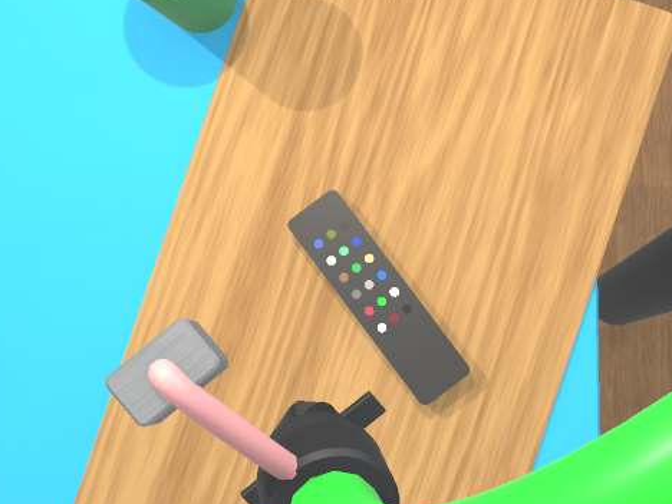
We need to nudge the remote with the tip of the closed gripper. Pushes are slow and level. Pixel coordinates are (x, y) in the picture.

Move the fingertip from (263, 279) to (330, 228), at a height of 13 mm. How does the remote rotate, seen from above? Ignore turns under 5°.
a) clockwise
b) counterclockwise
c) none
a
